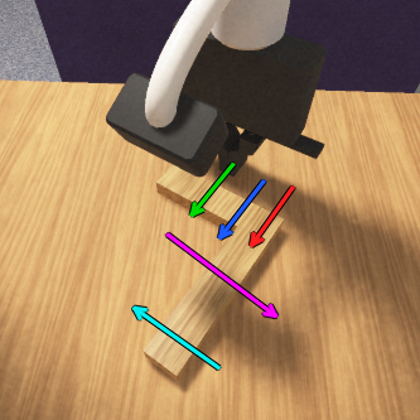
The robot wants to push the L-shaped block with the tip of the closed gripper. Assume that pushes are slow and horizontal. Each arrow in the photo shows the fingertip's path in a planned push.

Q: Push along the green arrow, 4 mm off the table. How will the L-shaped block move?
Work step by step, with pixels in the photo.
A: The push goes from [233, 164] to [192, 214].
In the photo, it goes mostly down.
The center of mass is at [213, 248].
The push's line passes left of the center of mass.
Pushing down, left of the center of mass, turns it counterclockwise.
Answer: It slides, and turns counterclockwise by about 15° (seen from above).
